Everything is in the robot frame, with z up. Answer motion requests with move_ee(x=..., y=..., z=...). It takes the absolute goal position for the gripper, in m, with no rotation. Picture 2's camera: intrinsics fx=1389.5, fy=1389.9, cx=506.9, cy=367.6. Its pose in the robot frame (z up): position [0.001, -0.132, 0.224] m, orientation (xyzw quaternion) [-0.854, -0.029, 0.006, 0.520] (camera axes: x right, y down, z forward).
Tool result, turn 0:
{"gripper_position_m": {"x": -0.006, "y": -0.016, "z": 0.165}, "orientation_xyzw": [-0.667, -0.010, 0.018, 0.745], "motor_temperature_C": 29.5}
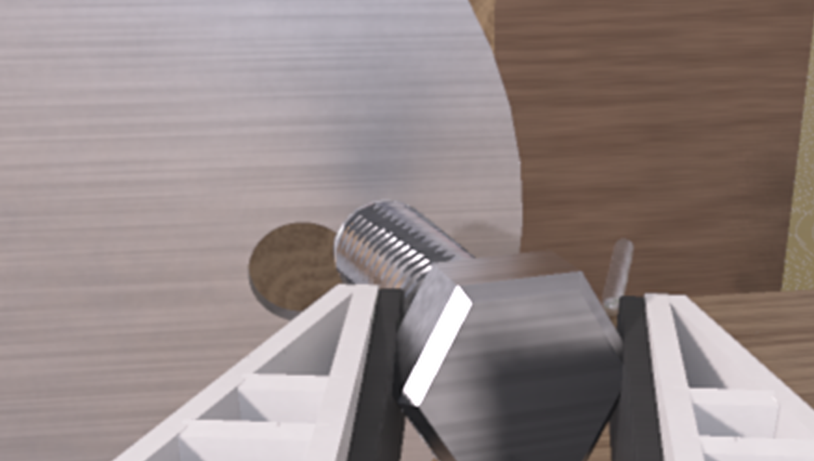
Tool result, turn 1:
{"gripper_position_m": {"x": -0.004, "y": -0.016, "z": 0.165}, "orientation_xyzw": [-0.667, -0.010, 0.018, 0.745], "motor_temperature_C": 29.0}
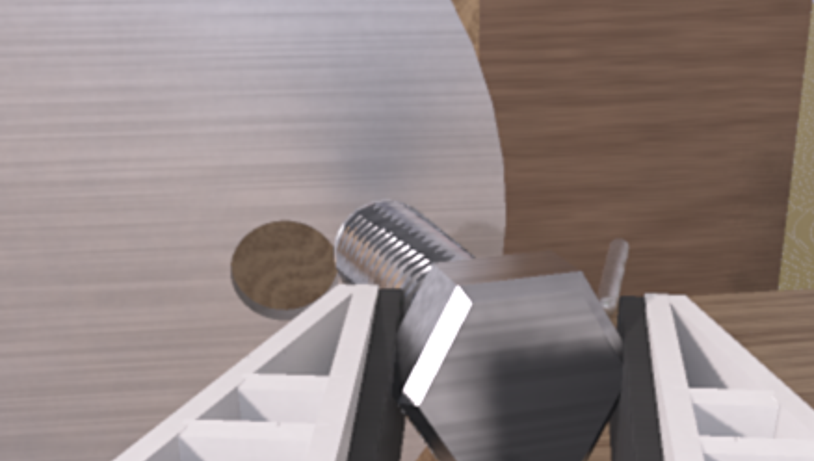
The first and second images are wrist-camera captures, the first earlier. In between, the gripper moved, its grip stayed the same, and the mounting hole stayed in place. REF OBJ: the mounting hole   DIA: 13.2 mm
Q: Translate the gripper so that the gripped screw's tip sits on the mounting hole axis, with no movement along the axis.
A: move_ee(x=-0.015, y=-0.018, z=0.158)
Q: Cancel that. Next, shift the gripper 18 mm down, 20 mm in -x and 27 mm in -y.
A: move_ee(x=-0.024, y=-0.043, z=0.147)
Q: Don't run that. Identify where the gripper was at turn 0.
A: {"x": -0.006, "y": -0.016, "z": 0.165}
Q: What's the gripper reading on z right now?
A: 0.165
